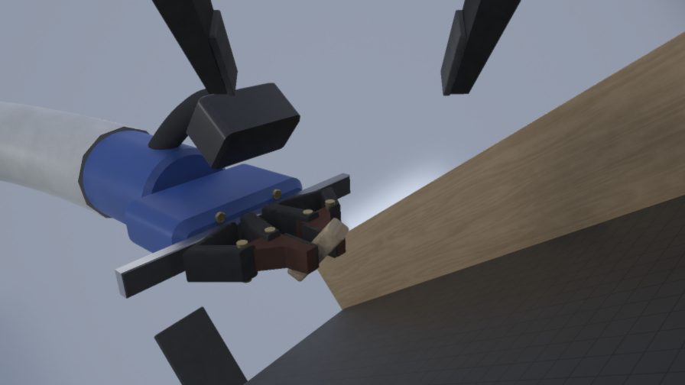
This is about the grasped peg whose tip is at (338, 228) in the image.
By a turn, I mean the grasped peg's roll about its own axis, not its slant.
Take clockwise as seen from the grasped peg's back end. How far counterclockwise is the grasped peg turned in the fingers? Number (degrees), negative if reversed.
-23
